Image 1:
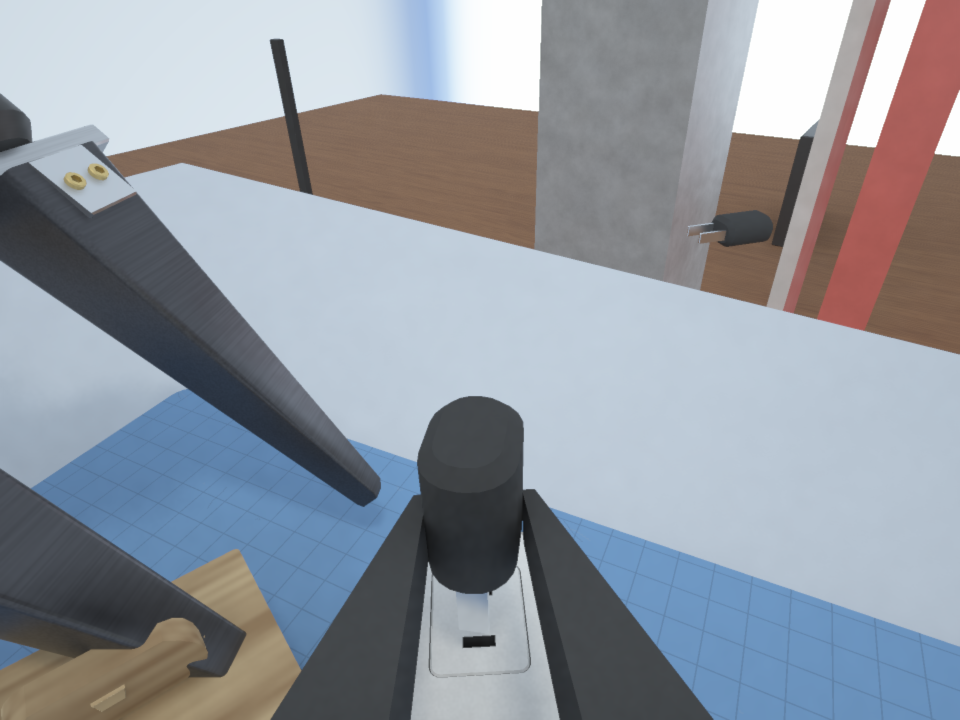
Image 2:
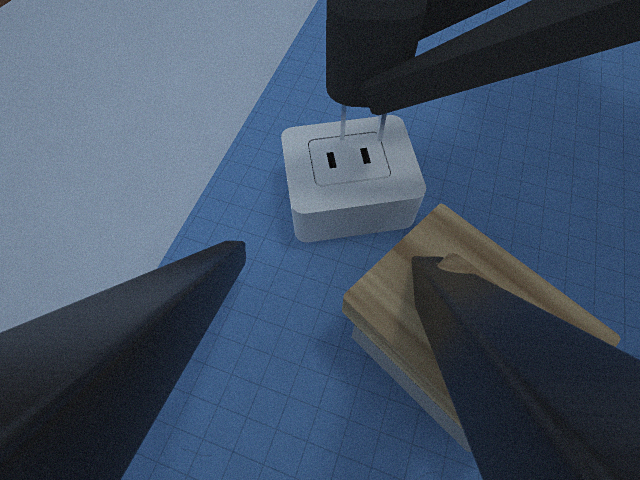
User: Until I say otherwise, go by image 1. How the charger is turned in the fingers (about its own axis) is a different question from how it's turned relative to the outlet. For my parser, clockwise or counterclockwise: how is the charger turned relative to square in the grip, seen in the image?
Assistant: clockwise

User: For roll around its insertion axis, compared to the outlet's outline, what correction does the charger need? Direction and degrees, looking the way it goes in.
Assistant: Counterclockwise 12°

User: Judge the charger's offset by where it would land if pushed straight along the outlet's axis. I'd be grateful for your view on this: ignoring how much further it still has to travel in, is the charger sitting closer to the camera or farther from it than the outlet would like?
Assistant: closer

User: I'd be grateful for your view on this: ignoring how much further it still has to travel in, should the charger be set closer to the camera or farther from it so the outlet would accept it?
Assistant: farther

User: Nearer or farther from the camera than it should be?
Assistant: nearer
